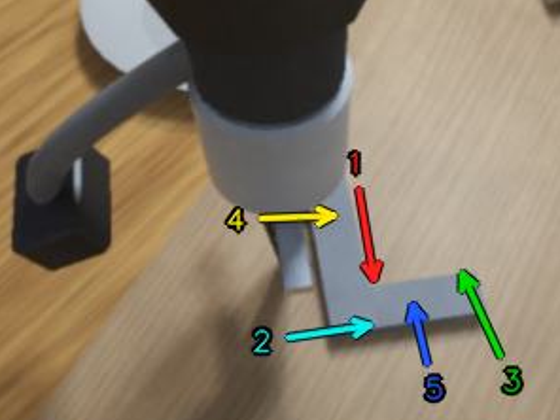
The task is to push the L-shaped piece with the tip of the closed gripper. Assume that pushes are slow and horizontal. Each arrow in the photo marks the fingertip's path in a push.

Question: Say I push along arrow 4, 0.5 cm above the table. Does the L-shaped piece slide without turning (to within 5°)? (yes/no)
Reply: no
